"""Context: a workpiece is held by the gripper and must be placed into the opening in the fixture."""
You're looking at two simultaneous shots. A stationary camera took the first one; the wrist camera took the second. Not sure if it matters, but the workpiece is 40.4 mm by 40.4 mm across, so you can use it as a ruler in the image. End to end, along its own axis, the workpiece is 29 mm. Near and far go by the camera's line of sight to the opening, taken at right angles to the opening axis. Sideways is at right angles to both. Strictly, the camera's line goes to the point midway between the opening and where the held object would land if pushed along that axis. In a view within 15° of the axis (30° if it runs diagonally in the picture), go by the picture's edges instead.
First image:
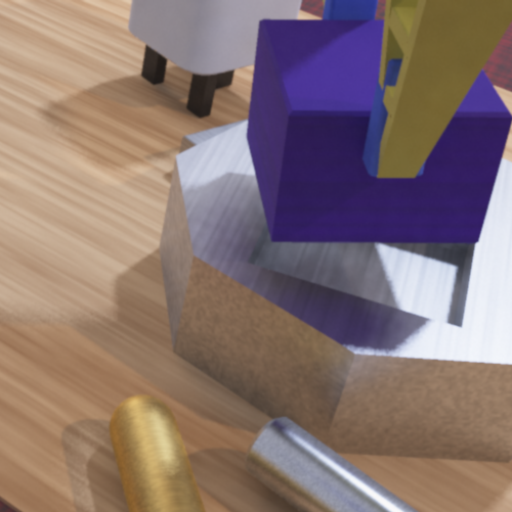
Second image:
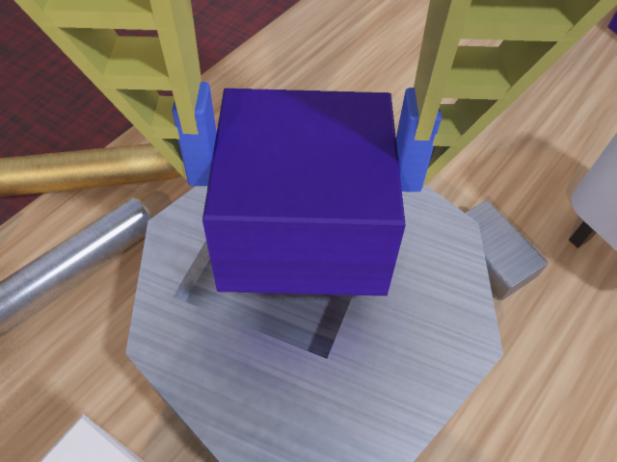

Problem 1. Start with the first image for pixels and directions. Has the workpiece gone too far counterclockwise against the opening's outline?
Yes

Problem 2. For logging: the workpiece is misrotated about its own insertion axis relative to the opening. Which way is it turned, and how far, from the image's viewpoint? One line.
counterclockwise 21.2 degrees

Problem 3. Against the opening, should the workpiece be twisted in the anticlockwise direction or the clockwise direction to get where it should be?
clockwise

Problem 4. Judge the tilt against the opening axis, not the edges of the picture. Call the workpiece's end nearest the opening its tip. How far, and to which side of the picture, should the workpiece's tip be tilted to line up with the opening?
5.3° to the left

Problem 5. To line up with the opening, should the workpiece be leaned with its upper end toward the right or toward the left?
Its upper end should be leaned toward the right.

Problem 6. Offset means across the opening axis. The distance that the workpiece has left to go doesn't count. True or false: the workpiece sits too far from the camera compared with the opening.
True

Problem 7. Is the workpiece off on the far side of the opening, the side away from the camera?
Yes

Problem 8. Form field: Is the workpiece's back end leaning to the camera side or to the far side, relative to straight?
The back end leans 2.0° to the camera side.

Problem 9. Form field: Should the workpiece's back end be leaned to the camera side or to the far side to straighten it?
The back end should be leaned 2.0° to the far side.

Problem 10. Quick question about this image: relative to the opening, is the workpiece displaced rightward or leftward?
It's displaced leftward.

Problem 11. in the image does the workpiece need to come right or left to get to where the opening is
right
